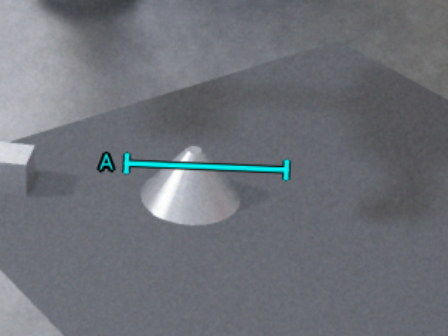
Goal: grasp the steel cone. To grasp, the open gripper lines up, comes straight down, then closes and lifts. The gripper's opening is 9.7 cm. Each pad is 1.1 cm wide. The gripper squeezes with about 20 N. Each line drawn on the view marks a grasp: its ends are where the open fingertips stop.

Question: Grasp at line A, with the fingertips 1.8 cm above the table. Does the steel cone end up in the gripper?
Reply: No
